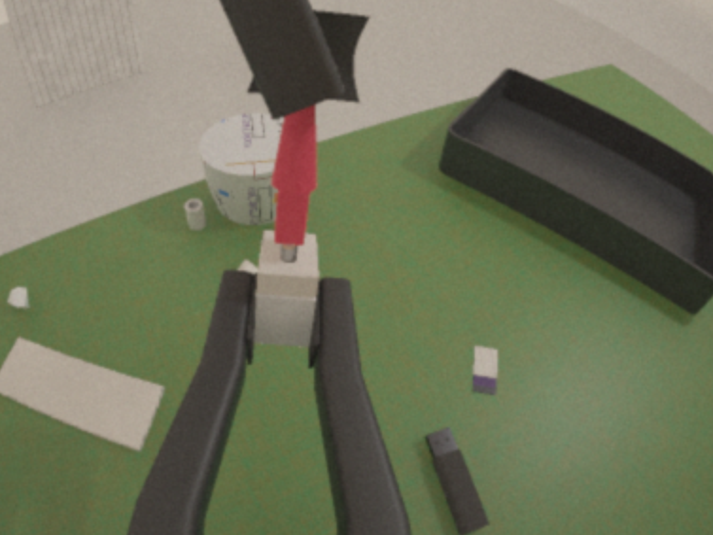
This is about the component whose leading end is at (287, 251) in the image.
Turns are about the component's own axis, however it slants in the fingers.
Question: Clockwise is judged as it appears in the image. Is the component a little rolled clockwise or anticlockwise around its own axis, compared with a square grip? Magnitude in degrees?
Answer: 0°
